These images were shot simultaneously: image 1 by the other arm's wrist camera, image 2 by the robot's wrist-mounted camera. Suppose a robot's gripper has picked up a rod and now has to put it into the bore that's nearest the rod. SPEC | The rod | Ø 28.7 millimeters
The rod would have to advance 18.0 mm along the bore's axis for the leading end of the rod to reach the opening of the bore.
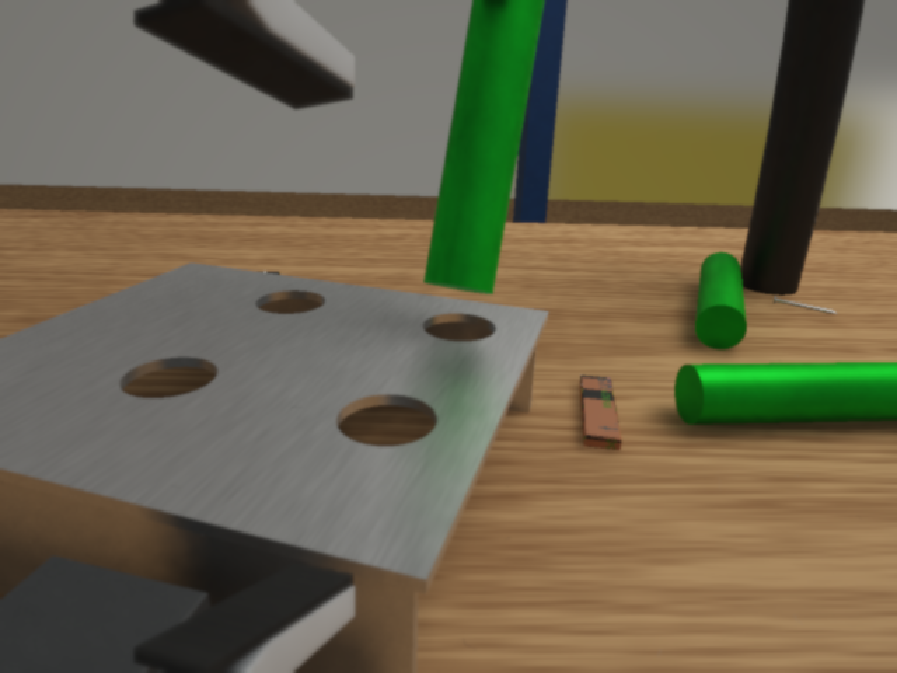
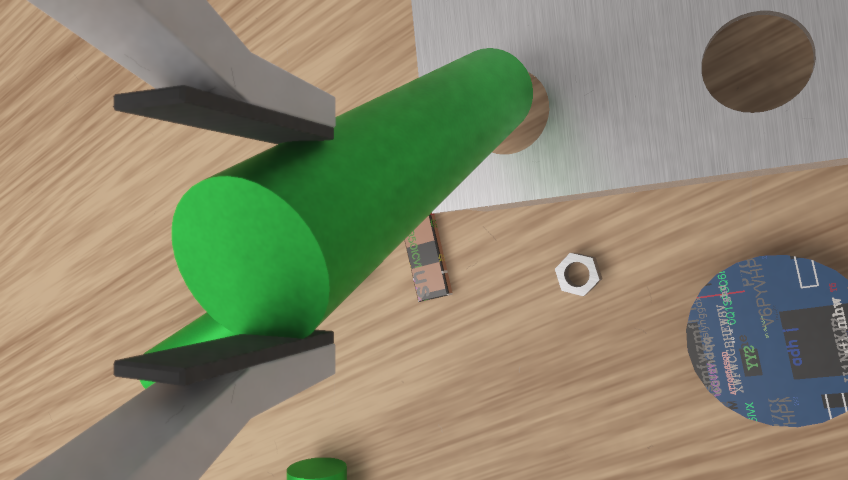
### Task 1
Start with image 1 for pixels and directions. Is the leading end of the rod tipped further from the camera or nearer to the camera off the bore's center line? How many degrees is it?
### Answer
Nearer, 22 deg

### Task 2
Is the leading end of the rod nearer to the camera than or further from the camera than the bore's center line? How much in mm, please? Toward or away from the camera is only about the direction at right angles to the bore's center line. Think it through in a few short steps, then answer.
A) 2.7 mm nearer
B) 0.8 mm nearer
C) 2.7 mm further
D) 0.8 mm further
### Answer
Image 1: leading end at (458,288), bore at (459,326)
Image 2: leading end at (490,92), bore at (506,111)
Let g be the gap along the axis, d the offset away from image 1's camera, and s the offset to the right in image 1
s ≈ -1.1 mm
In image 1 it looks 15.6 mm out along the axis: 0.93 g + 0.38 d = 15.6
In image 2 it looks 7.7 mm out along the axis: 0.35 g - 0.77 d + 0.54 s = 7.7
Solving: g = 17.9 mm, d = -2.7 mm
Answer: A

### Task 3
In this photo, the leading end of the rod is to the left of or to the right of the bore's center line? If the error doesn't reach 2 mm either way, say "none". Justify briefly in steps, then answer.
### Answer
Leading end at (458,288), bore at (459,326)
Gap along the axis ≈ 18.0 mm
Pushed straight in, it lands at (456,329)
Its miss has a component of 2.7 px to the left
Scale that way ≈ 2.38 px/mm
Offset = 2.7 / 2.38 = 1.1 mm
Answer: none

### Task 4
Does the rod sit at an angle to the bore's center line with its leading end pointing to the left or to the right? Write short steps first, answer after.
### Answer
Leading end at (458,288)
50 mm back along its center line: (479,166)
If it were straight, that would be at (463,161)
The difference has a component of 16.6 px to the right
At about 2.57 px/mm, that's 16.6 / 2.57 = 6.5 mm
Its back end leans asin(6.5 / 50) = 7° that way, so its leading end points to the left
Answer: Left
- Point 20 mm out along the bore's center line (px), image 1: (461,281)
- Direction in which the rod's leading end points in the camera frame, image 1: [-0.17, 0.98, 0.02]
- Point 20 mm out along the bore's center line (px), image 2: (488,100)
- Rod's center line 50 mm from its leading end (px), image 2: (436,130)
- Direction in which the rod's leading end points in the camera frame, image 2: [0.37, -0.39, 0.84]
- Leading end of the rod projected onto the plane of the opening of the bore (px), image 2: (506,103)

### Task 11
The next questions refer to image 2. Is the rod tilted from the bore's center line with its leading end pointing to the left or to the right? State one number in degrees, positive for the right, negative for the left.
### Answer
-1

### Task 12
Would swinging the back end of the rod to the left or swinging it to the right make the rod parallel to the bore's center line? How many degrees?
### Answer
Left, 1 deg
